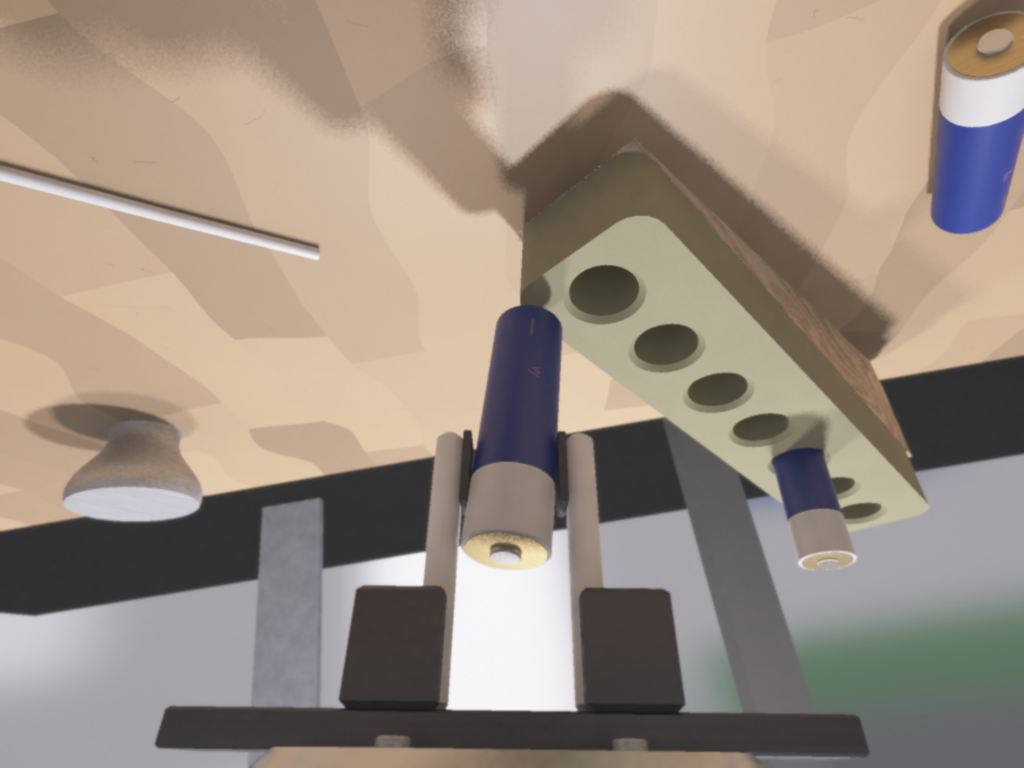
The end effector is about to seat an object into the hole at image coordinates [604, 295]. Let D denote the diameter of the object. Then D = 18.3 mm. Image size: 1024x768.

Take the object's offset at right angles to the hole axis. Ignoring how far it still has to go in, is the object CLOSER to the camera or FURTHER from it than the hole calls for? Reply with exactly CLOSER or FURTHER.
FURTHER
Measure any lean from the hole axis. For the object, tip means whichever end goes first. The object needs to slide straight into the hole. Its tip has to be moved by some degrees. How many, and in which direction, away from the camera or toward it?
5 degrees, toward the camera.
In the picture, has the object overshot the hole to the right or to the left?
It has overshot to the left.
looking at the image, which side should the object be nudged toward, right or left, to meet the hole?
right
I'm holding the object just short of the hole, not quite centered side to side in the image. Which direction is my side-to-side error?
Leftward.
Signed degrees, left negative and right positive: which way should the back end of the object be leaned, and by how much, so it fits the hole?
+2°
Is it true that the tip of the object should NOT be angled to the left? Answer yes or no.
no
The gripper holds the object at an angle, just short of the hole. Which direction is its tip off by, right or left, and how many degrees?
Right, 2 degrees
